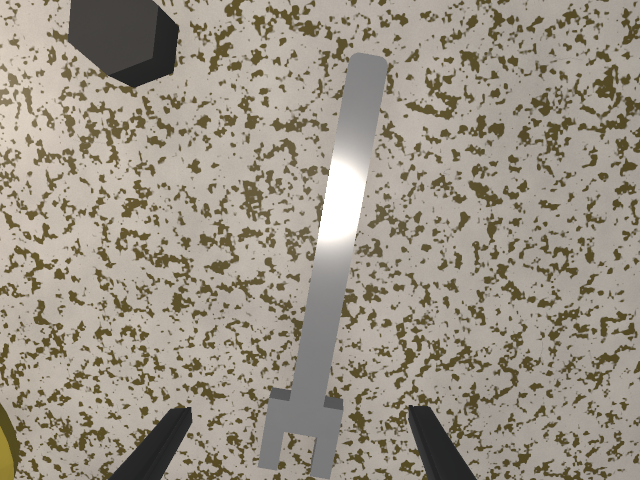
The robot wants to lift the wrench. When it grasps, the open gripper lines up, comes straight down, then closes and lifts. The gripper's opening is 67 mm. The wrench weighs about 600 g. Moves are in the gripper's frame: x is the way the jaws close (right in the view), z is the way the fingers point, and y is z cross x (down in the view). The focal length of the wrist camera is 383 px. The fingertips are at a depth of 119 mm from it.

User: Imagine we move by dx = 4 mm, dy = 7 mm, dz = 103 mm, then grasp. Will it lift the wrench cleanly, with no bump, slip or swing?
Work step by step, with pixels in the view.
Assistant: Open fingertips: [261, 318] and [377, 317]
Their height above the table: 18 mm
Way in: clear.
Between the pads: nothing. They close 6 mm short of it.
Answer: No

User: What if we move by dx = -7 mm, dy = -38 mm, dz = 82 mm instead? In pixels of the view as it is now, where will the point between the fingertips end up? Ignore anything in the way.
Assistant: [295, 246]

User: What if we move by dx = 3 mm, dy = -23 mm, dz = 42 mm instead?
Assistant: [313, 299]

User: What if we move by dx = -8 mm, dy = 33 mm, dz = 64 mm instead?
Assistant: [294, 396]

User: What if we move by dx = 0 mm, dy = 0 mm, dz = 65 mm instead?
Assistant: [308, 331]

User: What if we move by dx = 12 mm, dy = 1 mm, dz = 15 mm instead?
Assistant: [338, 390]
